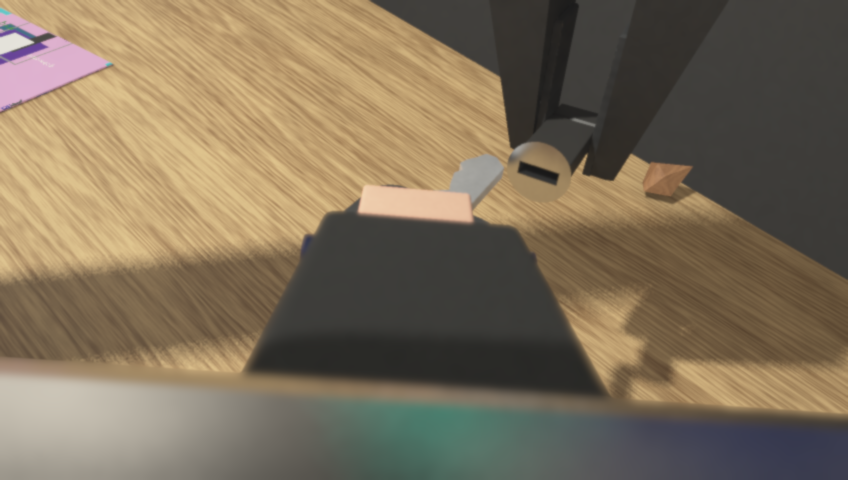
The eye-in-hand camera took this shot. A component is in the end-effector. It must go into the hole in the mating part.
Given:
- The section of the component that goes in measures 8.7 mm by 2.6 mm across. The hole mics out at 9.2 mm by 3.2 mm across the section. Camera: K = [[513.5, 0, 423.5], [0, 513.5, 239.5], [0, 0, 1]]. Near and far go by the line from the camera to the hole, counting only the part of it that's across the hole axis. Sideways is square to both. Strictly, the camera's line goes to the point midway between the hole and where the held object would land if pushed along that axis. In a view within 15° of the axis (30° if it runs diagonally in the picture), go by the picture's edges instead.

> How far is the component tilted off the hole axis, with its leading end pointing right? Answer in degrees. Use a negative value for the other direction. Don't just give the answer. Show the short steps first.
Leading end at (490, 160)
10 mm back along its center line: (471, 180)
If it were straight, that would be at (471, 180)
The difference has a component of 0.0 px left
At about 4.69 px/mm, that's 0.0 / 4.69 = 0.0 mm
Its tail end leans asin(0.0 / 10) = 0° that way
Final answer: 0

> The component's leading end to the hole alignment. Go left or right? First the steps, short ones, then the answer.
Leading end at (490, 160), hole at (538, 173)
Gap along the axis ≈ 0.9 mm
Pushed straight in, it lands at (492, 159)
Its miss has a component of 43.7 px left
Scale that way ≈ 4.47 px/mm
Offset = 43.7 / 4.47 = 9.8 mm
Final answer: right
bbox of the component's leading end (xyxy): [484, 153, 496, 167]
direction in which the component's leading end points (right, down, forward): [0.50, -0.53, 0.69]
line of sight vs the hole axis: 33 degrees
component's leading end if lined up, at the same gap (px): (536, 174)
